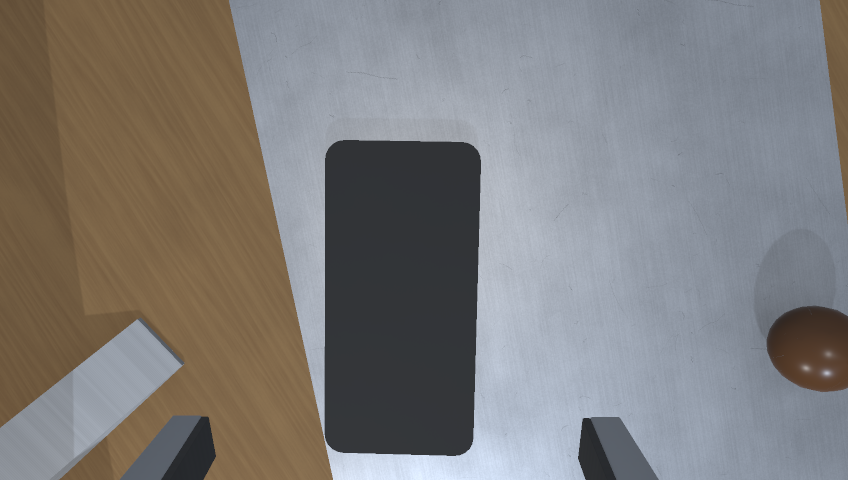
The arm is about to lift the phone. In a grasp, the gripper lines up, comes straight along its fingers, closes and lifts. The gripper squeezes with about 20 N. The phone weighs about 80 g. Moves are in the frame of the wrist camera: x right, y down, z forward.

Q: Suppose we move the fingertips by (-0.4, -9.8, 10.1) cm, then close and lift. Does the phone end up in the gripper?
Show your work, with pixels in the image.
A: Open fingertips: (296, 127) and (501, 125)
Their height above the table: 2.2 cm
Way in: clear.
Between the pads: nothing. They close 4.3 cm to the side of it.
Answer: No

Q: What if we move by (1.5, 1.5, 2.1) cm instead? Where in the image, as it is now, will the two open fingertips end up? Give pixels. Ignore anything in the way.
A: (294, 461) and (609, 462)

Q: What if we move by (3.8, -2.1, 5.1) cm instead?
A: (384, 320) and (646, 320)
